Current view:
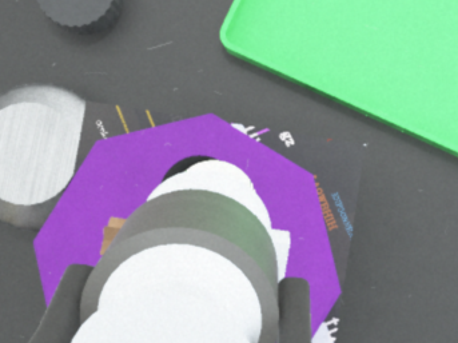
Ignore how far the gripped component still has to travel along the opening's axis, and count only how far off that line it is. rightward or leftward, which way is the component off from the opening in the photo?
rightward

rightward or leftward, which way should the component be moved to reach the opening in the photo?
leftward

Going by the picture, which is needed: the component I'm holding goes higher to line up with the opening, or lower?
higher

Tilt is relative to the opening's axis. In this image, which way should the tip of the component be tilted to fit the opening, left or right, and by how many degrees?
Right, 3 degrees

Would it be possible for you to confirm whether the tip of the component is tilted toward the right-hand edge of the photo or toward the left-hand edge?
It is tilted toward the left-hand edge.

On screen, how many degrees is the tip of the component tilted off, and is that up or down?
20°, up
